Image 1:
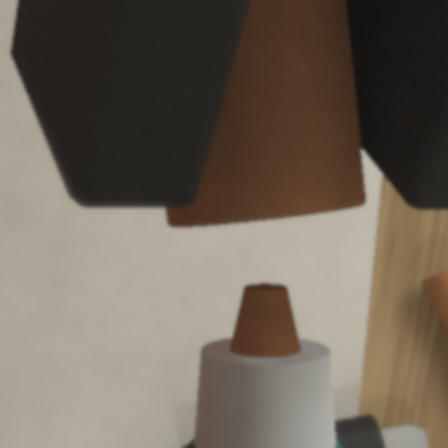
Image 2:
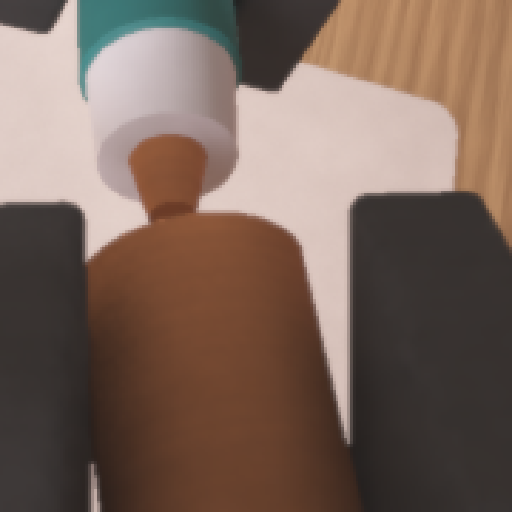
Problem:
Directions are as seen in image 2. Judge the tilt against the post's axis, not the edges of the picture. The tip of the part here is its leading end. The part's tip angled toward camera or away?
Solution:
toward
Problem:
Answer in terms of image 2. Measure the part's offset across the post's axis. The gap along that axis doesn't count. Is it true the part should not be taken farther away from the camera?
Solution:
No
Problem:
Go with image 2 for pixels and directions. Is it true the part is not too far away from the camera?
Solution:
Yes
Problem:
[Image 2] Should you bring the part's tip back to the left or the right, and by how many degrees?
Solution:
The right, 4°
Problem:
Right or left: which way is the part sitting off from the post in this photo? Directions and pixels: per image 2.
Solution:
right
